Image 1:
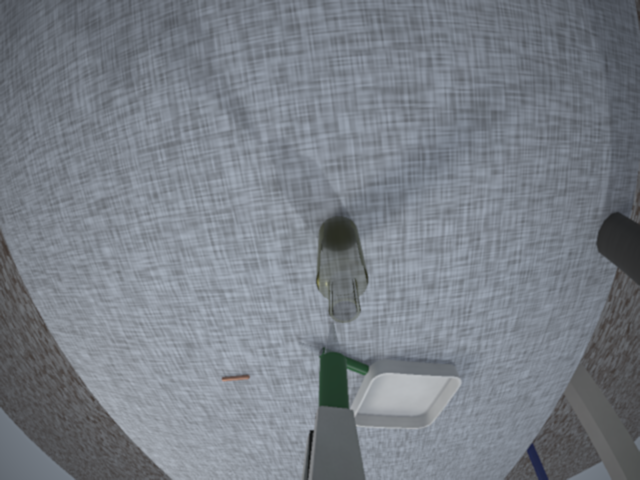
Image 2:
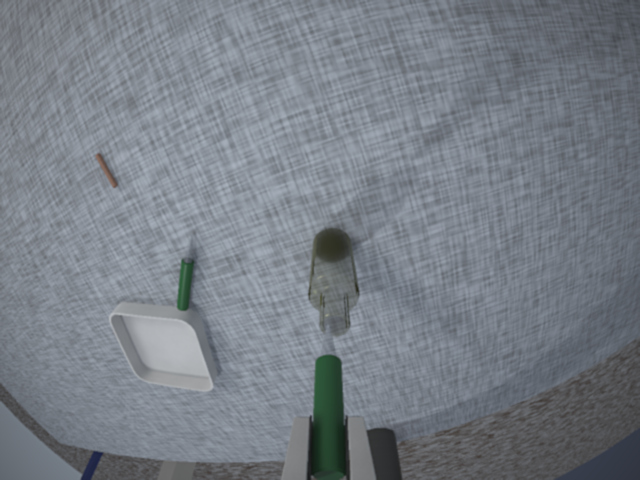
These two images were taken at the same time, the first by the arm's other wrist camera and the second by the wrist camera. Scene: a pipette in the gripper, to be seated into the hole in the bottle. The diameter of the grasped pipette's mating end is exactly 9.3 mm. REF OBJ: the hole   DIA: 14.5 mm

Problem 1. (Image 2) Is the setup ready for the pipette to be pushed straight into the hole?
No. Move the pipette 4 mm right and 7 mm away from the camera. Then slide it straight in.
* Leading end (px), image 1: [332, 323]
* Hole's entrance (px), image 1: [344, 311]
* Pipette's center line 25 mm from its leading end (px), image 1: [332, 355]
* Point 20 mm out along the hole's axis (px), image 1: [346, 334]
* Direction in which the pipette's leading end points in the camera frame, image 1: [0.01, -0.42, 0.91]
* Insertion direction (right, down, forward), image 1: [0.01, -0.42, 0.91]
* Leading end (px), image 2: [328, 326]
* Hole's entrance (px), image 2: [334, 325]
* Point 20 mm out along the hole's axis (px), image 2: [335, 349]
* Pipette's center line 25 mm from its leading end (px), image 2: [328, 358]
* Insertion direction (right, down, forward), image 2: [0.01, -0.42, 0.91]
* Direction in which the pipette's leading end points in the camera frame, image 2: [0.01, -0.42, 0.91]
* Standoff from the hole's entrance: 8 mm
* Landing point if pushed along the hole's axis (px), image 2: [328, 317]
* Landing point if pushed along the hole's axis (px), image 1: [332, 314]
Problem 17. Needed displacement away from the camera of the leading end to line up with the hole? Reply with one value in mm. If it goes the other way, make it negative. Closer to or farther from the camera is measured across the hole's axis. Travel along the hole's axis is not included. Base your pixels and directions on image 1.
-2
